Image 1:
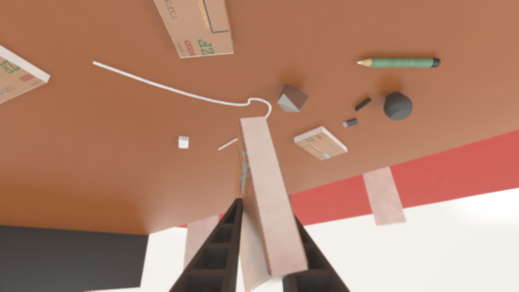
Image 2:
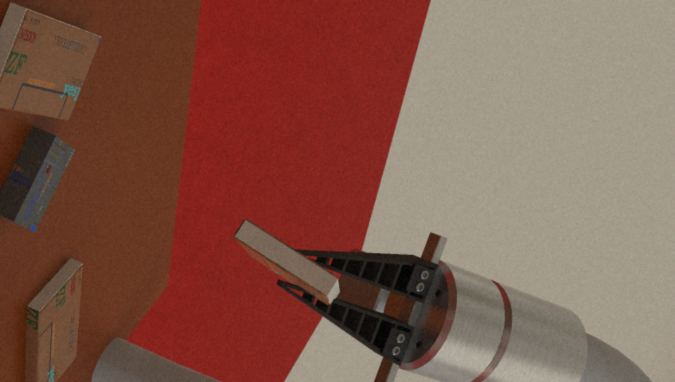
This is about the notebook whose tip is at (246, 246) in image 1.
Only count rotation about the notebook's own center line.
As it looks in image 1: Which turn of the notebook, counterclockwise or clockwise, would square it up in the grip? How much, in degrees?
11° clockwise
